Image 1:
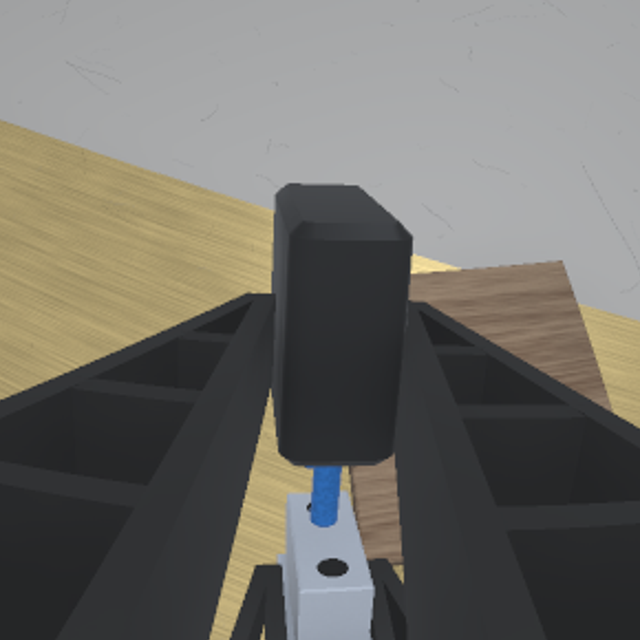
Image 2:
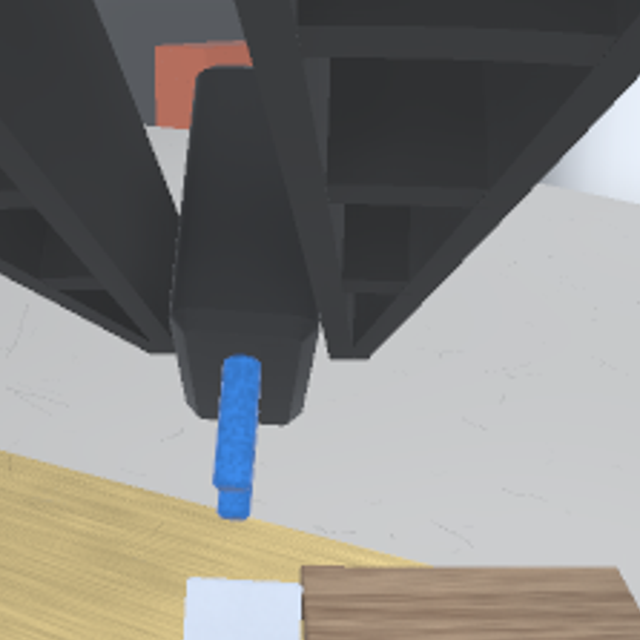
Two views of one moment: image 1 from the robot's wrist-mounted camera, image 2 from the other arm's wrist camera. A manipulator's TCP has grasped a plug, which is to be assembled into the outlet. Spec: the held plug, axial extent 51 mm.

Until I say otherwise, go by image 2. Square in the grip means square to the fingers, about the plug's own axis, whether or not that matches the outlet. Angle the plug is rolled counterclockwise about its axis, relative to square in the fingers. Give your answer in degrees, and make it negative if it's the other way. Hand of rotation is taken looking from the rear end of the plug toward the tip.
8

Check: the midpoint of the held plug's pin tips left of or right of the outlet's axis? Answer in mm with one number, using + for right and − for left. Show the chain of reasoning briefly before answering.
Tip at (232, 505), outlet at (244, 592)
Gap along the axis ≈ 10.3 mm
Pushed straight in, it lands at (227, 590)
Its miss has a component of 16.9 px left
Scale that way ≈ 8.38 px/mm
Offset = 16.9 / 8.38 = 2.0 mm
Answer: -2.0

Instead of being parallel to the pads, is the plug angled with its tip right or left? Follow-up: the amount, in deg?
0°

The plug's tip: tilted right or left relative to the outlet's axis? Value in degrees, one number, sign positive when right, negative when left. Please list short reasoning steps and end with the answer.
Tip at (232, 505)
50 mm back along its center line: (262, 145)
If it were straight, that would be at (250, 143)
The difference has a component of 12.0 px right
At about 7.31 px/mm, that's 12.0 / 7.31 = 1.6 mm
Its rear end leans asin(1.6 / 50) = 2° that way, so its tip points left
Answer: -2
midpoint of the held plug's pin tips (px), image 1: (317, 491)
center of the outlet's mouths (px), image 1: (326, 536)
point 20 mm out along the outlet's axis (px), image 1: (330, 440)
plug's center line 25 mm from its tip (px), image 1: (326, 358)
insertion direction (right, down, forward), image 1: [0.00, 1.00, 0.08]
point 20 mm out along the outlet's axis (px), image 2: (252, 430)
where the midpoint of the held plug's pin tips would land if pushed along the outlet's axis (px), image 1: (315, 539)
